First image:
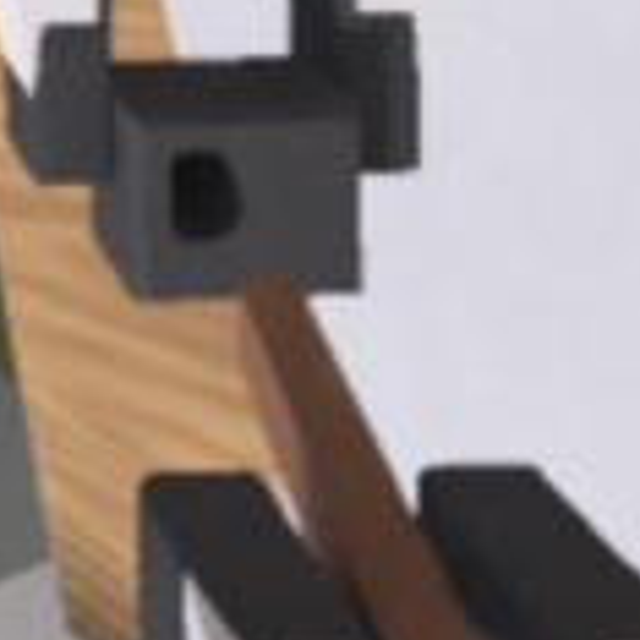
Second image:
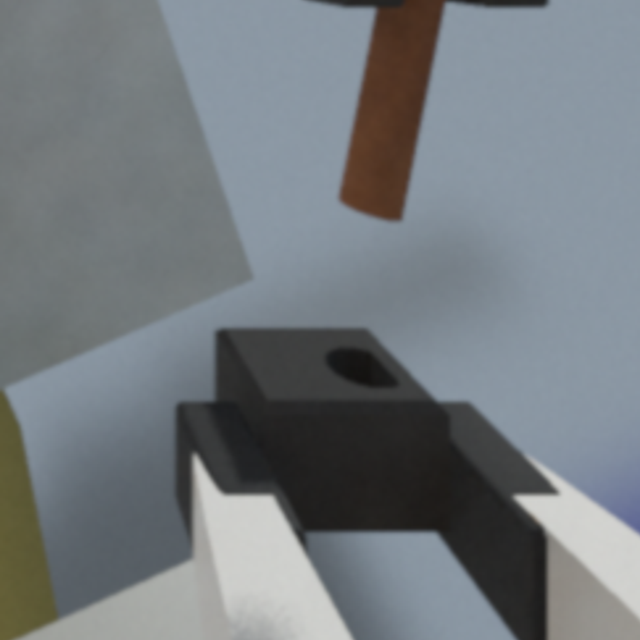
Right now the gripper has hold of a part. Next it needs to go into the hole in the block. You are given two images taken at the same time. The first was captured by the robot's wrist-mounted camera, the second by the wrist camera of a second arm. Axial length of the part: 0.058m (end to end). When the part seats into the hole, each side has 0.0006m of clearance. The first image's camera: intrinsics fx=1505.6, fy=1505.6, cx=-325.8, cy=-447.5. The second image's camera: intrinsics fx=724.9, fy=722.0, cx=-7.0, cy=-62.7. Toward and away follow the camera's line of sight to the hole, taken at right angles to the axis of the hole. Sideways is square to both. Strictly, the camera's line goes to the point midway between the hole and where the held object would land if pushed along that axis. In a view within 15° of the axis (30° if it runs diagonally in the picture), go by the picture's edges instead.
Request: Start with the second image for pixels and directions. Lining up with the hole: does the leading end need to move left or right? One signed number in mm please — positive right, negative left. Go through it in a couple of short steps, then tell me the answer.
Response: Leading end at (371, 208), hole at (363, 367)
Gap along the axis ≈ 22.6 mm
Pushed straight in, it lands at (371, 359)
Its miss has a component of 8.1 px right
Scale that way ≈ 7.82 px/mm
Offset = 8.1 / 7.82 = 1.0 mm
Answer: -1.0
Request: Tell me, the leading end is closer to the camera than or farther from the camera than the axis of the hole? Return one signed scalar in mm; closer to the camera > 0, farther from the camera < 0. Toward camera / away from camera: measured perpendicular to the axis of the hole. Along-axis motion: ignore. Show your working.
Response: The second image: leading end at (371, 208), hole at (363, 367)
The first image: leading end at (266, 324), hole at (199, 196)
Let g be the gap along the axis, d the offset away from the second image's camera, and s the offset to the right in the second image
s ≈ 1.0 mm
In the second image it looks 21.2 mm out along the axis: 0.89 g + 0.46 d = 21.2
In the first image it looks -2.8 mm across the axis (right is positive): -0.91 d - 0.42 s = -2.8
Solving: g = 22.5 mm, d = 2.6 mm
Answer: -2.6
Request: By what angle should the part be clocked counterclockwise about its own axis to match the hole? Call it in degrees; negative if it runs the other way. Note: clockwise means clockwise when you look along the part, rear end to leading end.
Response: 1
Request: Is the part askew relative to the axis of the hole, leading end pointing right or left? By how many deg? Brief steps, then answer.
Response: Leading end at (371, 208)
30 mm back along its center line: (410, 12)
If it were straight, that would be at (370, 8)
The difference has a component of 40.1 px right
At about 7.65 px/mm, that's 40.1 / 7.65 = 5.2 mm
Its rear end leans asin(5.2 / 30) = 10° that way, so its leading end points left
Answer: Left, 10°
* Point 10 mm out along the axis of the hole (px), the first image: (236, 240)
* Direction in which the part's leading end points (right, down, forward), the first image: [0.17, -0.01, 0.99]
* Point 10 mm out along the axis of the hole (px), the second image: (363, 299)
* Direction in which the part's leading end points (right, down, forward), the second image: [-0.19, 0.98, 0.01]
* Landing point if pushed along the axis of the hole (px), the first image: (180, 214)
